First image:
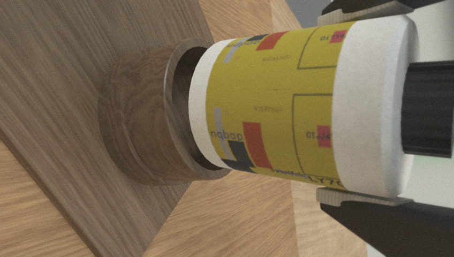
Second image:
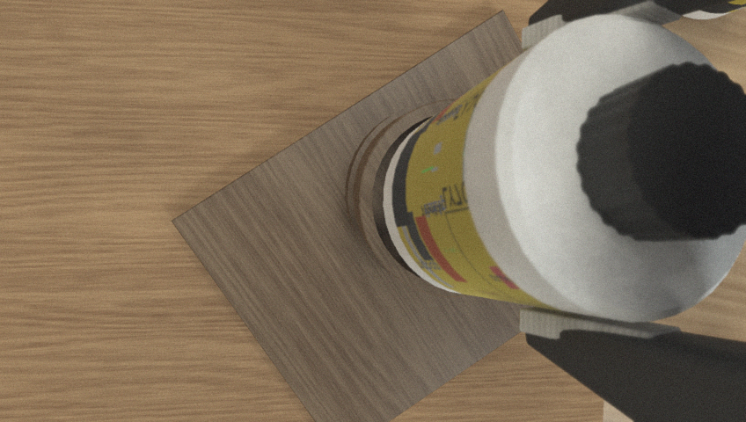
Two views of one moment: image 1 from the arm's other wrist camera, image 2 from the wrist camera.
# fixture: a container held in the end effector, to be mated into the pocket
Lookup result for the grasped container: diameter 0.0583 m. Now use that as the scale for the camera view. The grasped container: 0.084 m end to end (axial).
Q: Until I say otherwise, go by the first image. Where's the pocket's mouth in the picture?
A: [212, 108]
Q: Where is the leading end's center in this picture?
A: [230, 104]
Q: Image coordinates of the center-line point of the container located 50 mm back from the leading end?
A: [338, 107]
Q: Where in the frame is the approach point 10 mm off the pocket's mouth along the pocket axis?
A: [230, 105]
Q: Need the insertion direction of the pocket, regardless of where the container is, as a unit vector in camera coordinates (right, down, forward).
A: [-0.86, 0.12, 0.50]
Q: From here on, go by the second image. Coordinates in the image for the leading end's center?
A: [468, 202]
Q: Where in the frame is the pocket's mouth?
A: [458, 199]
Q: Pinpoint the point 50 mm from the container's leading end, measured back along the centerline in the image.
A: [566, 180]
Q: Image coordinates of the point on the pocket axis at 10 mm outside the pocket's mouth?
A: [467, 202]
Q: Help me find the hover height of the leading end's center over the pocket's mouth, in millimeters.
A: 10 mm
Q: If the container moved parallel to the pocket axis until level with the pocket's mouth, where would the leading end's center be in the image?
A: [458, 200]
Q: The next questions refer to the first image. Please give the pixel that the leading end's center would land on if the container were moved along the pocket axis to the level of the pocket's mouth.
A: [212, 108]
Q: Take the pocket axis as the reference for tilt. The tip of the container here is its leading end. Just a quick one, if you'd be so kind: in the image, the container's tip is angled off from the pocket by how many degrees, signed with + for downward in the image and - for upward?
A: -9°
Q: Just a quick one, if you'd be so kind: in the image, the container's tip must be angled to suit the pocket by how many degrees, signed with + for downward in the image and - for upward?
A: +9°
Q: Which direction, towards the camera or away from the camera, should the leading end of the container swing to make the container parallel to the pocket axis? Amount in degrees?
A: Towards, 10°
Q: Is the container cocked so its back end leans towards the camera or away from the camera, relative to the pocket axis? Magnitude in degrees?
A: Towards, 10°
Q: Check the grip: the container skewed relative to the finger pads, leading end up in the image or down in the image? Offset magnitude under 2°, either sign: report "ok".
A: Up
